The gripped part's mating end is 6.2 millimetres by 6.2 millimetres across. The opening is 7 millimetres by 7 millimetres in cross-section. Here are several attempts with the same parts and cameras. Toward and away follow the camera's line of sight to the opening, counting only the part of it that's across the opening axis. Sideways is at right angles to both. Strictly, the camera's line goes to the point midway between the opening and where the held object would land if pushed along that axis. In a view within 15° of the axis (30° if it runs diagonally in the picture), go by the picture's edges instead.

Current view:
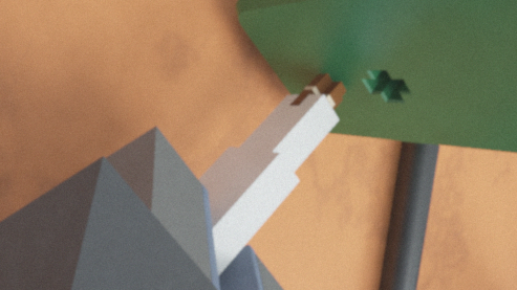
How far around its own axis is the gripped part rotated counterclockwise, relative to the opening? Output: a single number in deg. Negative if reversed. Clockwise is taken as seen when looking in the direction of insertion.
4
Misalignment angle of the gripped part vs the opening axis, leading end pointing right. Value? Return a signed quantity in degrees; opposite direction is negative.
6
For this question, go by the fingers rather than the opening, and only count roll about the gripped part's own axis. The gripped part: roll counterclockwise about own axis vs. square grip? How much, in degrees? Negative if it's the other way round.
0
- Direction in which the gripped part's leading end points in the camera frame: [0.67, -0.68, 0.29]

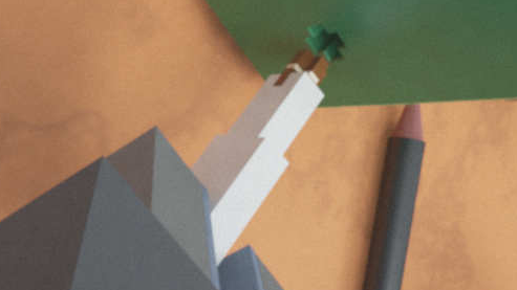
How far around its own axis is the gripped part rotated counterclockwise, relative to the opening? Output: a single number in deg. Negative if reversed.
-2
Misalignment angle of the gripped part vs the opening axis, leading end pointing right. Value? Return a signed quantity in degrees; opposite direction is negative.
-5
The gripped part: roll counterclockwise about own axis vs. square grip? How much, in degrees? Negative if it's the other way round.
1
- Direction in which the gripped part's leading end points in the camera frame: [0.60, -0.76, 0.25]

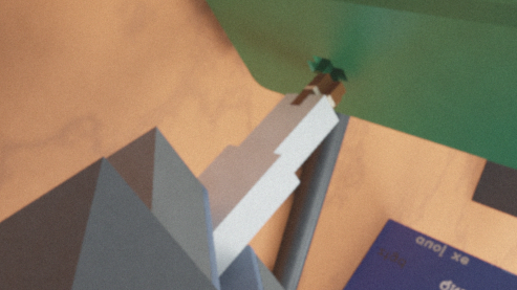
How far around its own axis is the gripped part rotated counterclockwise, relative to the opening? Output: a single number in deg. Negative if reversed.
17
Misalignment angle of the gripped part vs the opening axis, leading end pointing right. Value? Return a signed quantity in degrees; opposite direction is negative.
6
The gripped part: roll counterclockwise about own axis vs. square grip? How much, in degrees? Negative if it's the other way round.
-4
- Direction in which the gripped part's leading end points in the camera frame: [0.67, -0.68, 0.29]

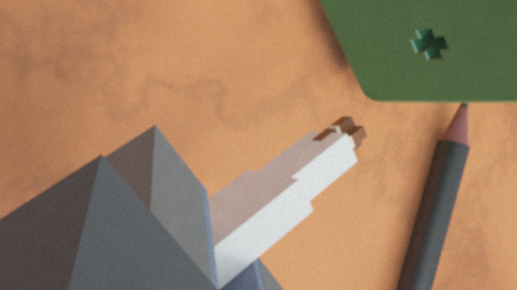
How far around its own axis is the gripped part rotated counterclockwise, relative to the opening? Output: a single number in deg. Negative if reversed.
0
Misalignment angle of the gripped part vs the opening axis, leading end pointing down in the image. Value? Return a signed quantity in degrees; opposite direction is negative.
5
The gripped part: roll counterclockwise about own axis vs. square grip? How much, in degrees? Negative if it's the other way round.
0
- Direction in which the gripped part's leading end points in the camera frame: [0.77, -0.52, 0.36]

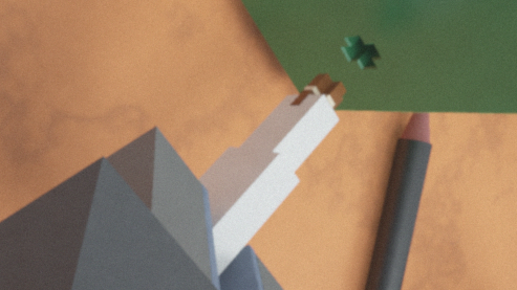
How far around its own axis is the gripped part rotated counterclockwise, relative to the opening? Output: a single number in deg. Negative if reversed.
0
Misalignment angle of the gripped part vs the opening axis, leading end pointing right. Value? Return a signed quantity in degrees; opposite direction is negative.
0
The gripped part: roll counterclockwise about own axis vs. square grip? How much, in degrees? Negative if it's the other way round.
0
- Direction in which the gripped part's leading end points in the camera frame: [0.67, -0.68, 0.29]

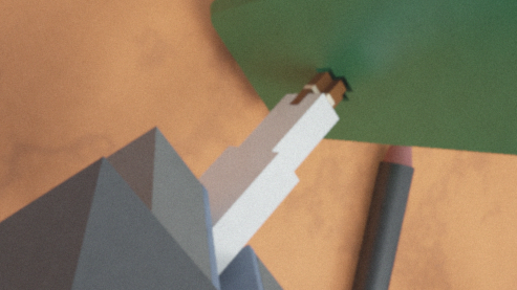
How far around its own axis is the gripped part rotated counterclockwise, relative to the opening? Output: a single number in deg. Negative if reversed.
0
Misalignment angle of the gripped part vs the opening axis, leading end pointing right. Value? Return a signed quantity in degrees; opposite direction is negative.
0
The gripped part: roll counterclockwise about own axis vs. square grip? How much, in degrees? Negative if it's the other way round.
0
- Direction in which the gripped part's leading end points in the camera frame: [0.67, -0.68, 0.29]

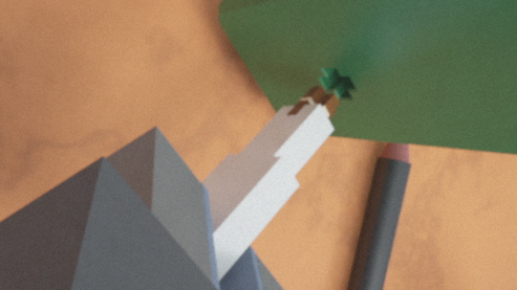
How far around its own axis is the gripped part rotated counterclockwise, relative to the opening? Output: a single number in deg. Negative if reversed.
1
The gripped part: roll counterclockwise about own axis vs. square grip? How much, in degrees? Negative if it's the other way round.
0
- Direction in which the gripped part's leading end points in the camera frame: [0.66, -0.64, 0.38]

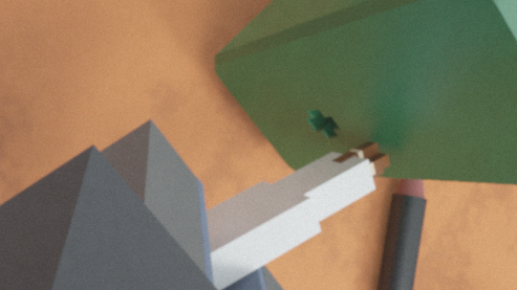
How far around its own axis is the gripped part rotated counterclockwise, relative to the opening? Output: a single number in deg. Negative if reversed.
-7
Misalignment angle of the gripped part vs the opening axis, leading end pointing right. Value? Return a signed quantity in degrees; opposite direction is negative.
18
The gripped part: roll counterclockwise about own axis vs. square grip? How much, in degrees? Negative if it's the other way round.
1
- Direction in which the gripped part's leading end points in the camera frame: [0.86, -0.40, 0.30]
